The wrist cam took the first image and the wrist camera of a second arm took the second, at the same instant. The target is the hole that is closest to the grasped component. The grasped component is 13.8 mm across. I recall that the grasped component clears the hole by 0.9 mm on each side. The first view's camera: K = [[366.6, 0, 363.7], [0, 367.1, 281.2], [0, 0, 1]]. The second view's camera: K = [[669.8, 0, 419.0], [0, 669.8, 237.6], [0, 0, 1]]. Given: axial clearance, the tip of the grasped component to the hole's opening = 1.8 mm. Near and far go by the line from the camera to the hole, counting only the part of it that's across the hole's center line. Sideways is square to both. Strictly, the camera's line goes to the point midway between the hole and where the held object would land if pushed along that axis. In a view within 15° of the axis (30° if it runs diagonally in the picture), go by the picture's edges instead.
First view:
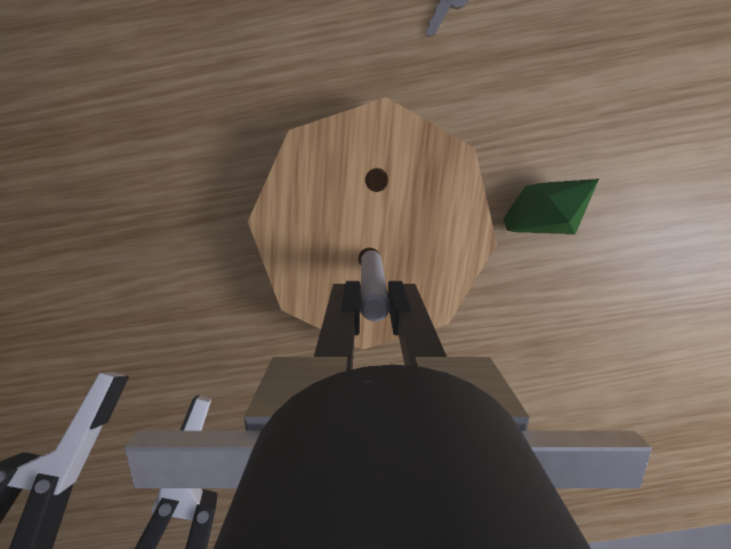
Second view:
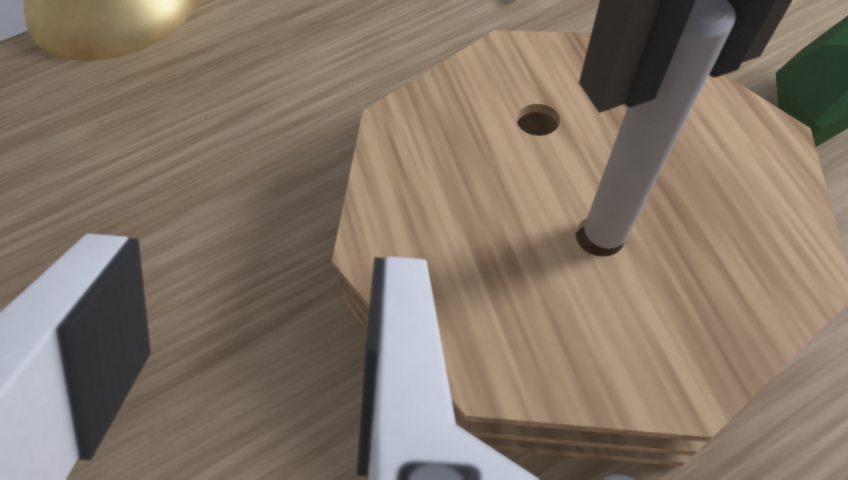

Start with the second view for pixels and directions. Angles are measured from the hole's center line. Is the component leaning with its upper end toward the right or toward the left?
Its upper end is leaning toward the right.
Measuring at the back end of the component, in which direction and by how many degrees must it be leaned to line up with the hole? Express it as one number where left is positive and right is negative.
+2.8°
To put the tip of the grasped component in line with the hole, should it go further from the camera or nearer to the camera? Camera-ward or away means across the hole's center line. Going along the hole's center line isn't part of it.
Nearer
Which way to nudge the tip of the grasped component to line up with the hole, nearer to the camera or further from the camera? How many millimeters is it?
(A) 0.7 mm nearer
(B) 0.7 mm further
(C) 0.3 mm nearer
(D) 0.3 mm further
A
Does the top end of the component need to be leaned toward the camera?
No
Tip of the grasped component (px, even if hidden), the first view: (371, 259)
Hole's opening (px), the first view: (369, 258)
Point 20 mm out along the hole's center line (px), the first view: (370, 263)
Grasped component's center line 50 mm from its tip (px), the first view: (372, 281)
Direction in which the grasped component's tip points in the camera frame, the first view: [0.00, -0.30, 0.95]
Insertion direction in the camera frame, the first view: [-0.01, -0.22, 0.97]
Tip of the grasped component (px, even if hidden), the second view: (605, 232)
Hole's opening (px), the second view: (600, 235)
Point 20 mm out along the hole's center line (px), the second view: (611, 199)
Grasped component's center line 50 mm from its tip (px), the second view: (646, 136)
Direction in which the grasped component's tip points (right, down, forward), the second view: [0.04, 0.48, 0.88]
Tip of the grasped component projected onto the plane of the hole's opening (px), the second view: (604, 235)
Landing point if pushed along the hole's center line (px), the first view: (371, 259)
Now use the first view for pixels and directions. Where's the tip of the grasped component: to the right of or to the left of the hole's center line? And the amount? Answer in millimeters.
Right, 1.3 mm
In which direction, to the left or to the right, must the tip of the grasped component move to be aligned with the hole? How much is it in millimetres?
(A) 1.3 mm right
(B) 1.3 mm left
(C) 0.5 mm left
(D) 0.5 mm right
B
